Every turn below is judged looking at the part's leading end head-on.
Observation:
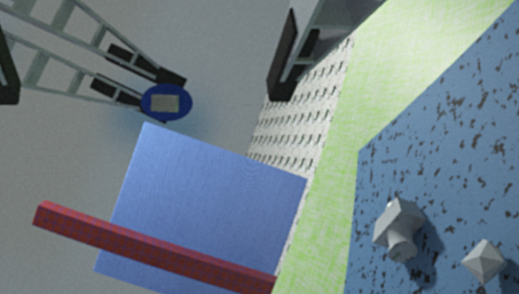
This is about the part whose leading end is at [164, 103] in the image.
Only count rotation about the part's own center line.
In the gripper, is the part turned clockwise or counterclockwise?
Counterclockwise
